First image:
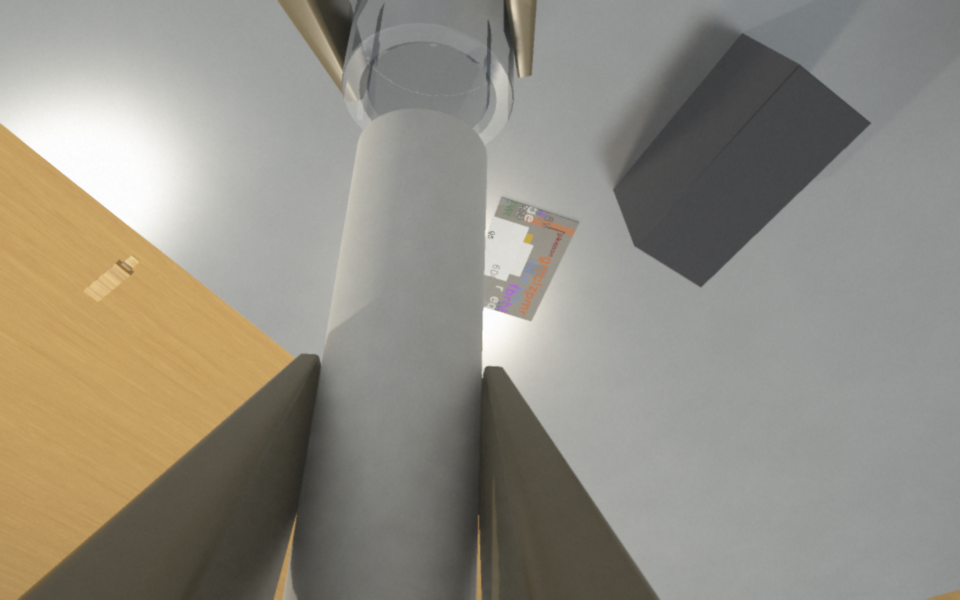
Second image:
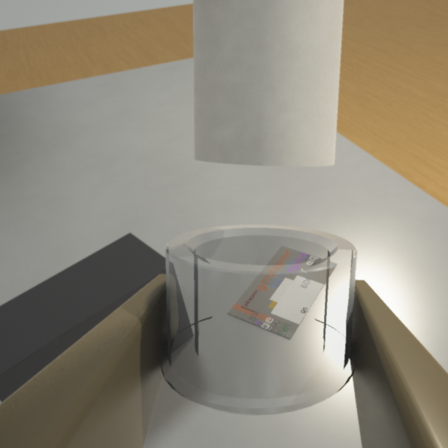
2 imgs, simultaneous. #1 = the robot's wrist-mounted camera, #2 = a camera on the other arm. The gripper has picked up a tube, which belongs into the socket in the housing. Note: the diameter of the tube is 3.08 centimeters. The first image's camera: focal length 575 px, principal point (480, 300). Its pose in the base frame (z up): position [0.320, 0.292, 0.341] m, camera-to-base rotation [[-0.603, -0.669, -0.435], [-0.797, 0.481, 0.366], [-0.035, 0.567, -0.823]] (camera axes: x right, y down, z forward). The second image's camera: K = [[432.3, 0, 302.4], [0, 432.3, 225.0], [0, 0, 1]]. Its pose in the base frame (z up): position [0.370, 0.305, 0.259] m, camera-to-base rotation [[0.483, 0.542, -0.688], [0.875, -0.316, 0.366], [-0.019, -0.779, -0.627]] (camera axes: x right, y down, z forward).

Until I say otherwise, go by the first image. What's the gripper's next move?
It's lined up and straight, so slide it straight in.
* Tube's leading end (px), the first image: (422, 157)
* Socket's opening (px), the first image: (428, 100)
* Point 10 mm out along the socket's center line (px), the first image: (425, 129)
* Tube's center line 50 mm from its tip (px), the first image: (404, 351)
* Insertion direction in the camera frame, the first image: [0.03, -0.88, 0.47]
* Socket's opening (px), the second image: (263, 243)
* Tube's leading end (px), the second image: (265, 161)
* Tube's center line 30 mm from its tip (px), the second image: (269, 16)
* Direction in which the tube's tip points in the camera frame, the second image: [-0.04, 0.98, 0.20]
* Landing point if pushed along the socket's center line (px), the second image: (263, 243)
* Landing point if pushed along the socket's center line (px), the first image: (428, 100)
